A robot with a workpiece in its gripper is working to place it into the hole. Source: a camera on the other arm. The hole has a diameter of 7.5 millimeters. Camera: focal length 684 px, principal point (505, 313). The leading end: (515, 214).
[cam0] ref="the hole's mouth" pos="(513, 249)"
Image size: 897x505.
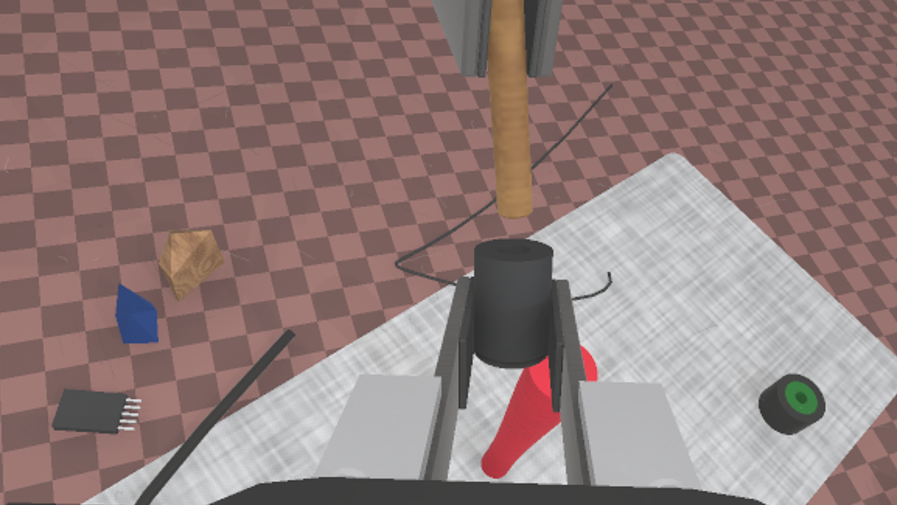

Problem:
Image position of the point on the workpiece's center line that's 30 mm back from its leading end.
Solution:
(506, 60)
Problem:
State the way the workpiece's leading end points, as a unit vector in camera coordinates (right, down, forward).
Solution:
[0.06, 0.89, 0.45]
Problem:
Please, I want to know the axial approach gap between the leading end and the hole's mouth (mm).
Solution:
9 mm
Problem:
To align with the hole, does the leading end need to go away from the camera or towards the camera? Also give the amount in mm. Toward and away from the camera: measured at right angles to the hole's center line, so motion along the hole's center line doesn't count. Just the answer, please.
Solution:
Away, 6 mm
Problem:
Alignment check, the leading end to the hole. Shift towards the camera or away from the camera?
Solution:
Away
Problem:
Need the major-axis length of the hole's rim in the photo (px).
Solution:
34 px
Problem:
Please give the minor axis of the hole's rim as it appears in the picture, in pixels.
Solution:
10 px
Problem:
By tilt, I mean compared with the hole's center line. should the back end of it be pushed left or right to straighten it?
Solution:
right
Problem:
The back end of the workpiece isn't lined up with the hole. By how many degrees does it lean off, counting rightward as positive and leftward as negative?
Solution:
-5°
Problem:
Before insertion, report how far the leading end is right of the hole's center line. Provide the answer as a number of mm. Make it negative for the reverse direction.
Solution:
0
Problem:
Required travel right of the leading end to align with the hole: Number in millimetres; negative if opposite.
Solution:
0
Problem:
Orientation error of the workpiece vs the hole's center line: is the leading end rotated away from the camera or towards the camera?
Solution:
Away
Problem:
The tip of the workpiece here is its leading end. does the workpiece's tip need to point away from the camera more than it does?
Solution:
no
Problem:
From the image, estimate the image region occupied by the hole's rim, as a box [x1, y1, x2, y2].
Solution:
[496, 244, 530, 254]
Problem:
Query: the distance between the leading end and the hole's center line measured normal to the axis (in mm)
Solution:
6 mm
